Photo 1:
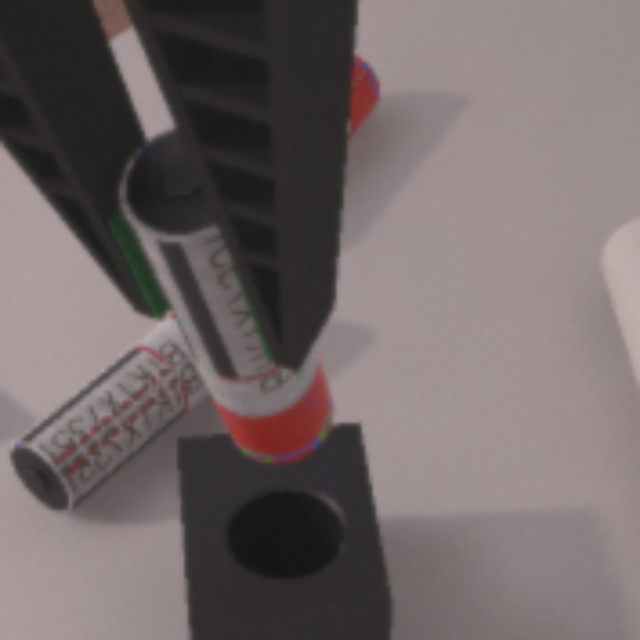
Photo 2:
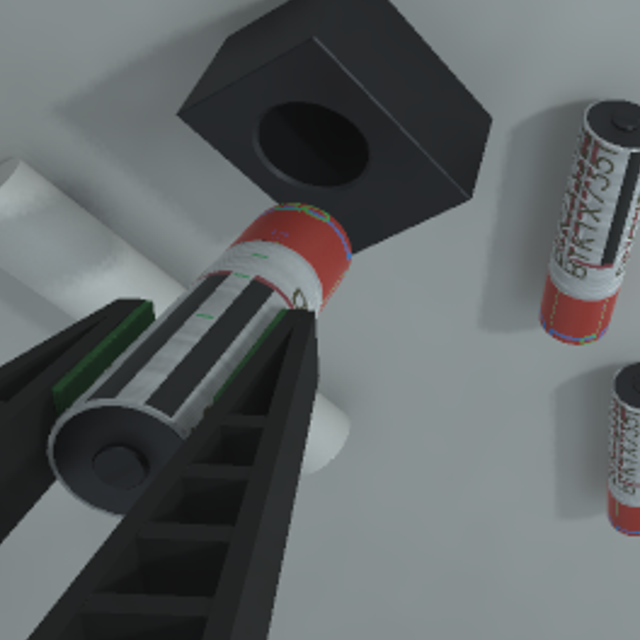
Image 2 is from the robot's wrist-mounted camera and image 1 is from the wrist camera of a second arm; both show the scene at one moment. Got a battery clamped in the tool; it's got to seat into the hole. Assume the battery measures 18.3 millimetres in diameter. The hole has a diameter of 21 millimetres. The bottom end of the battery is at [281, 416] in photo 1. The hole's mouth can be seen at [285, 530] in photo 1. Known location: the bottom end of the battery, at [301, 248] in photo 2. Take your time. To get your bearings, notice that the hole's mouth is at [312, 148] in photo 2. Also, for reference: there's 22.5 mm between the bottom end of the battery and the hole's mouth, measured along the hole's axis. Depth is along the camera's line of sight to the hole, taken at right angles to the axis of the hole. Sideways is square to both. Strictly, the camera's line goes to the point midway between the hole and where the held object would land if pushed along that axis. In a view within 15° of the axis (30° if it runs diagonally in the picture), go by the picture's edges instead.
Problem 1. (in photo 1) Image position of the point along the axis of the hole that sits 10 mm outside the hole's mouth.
[284, 493]
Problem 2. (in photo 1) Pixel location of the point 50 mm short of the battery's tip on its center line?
[213, 246]
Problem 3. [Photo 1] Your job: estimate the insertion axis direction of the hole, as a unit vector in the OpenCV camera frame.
[0.05, 0.60, 0.80]
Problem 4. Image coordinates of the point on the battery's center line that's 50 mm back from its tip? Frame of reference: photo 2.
[178, 396]
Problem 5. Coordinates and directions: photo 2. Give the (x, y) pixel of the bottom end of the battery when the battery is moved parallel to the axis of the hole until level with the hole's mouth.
[334, 171]
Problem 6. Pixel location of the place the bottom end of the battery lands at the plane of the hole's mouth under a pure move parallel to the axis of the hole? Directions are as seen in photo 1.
[283, 504]
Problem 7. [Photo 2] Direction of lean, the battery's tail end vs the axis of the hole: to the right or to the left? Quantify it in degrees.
left, 8°
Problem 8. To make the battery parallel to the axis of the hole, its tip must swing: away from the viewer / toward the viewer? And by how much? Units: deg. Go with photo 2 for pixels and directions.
toward, 18°
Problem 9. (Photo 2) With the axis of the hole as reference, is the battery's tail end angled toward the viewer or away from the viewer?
toward
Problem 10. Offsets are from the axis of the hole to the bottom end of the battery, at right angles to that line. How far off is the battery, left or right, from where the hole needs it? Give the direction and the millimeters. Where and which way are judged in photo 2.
5 mm right
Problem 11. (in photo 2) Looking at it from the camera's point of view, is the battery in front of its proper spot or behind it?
behind
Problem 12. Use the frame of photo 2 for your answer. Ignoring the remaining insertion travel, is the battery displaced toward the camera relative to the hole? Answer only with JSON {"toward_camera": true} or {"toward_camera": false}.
{"toward_camera": false}
